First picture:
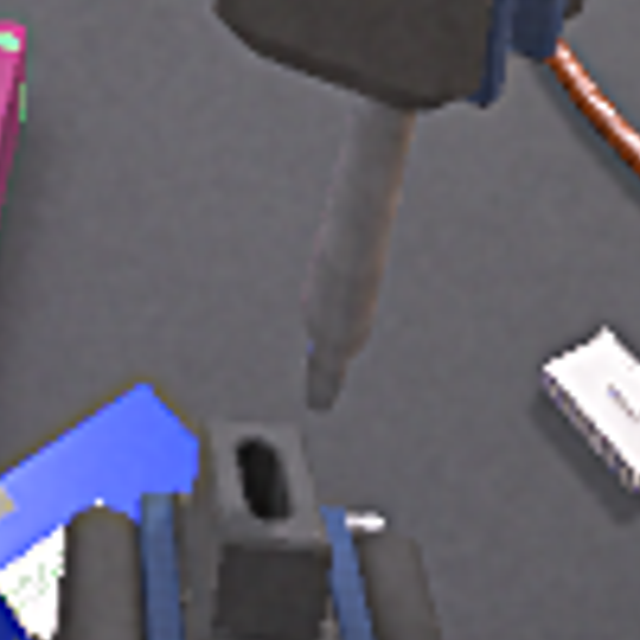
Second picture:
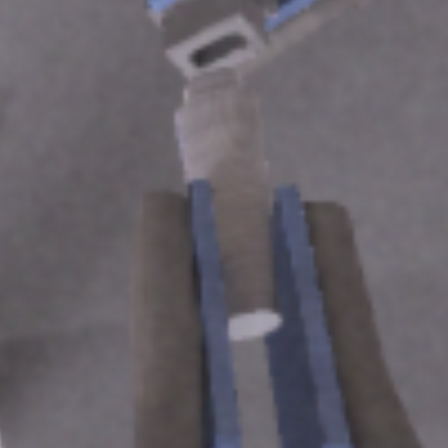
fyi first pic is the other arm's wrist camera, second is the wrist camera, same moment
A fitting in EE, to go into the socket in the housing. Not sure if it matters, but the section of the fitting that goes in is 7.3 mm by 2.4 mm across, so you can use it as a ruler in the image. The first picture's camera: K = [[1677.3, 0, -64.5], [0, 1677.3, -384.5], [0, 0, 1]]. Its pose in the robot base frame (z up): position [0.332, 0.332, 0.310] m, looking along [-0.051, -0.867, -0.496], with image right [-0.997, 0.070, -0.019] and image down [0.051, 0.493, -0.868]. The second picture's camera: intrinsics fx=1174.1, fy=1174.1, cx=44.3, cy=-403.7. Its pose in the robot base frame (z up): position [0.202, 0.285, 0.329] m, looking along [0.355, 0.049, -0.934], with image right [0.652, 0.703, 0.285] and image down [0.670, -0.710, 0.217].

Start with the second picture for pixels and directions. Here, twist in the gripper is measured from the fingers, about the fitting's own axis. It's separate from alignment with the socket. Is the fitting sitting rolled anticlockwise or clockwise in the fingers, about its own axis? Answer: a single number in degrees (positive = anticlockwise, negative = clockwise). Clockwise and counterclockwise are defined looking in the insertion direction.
23
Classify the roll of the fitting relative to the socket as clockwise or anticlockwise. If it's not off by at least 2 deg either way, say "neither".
clockwise
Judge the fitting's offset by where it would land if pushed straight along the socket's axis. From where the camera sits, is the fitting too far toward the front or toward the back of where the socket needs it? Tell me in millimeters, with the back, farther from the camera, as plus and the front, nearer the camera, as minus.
-2.6 mm
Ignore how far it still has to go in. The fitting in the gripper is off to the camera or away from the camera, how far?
To the camera, 2.6 mm.
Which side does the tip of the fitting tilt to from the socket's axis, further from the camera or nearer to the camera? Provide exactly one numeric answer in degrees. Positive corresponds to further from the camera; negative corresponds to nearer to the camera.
5
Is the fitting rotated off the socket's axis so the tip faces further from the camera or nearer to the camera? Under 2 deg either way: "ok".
further
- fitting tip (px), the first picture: (319, 386)
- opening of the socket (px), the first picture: (263, 477)
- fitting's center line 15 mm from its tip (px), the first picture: (368, 177)
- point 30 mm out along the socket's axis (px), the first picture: (315, 41)
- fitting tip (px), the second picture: (211, 76)
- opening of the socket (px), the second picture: (217, 51)
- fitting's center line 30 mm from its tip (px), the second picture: (242, 282)
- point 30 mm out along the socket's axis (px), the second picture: (248, 260)
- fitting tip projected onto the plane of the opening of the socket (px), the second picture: (206, 36)
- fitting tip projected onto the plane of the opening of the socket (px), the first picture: (307, 482)
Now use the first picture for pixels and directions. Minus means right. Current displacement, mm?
-2.7 mm
